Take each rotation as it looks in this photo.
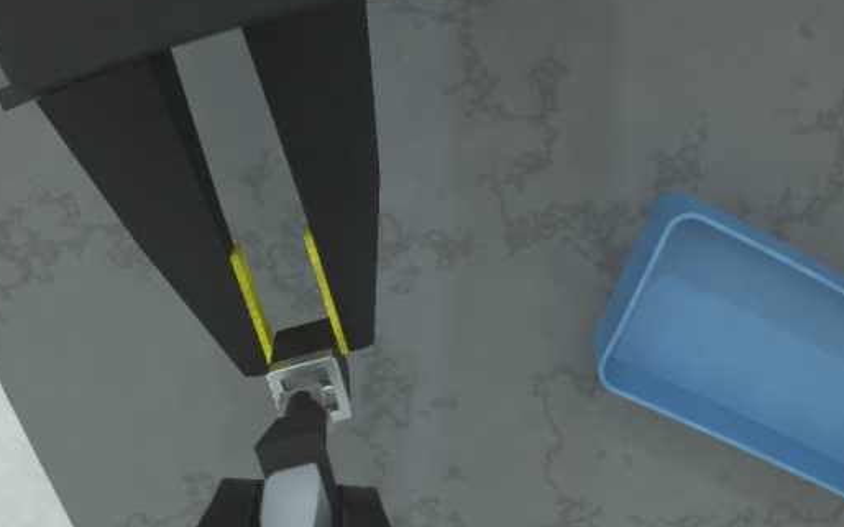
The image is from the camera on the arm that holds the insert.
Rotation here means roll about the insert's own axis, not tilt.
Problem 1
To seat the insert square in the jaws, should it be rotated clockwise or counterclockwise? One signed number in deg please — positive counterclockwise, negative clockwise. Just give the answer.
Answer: -20
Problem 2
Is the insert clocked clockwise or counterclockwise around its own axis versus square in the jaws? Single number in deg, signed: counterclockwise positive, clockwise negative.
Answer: 20
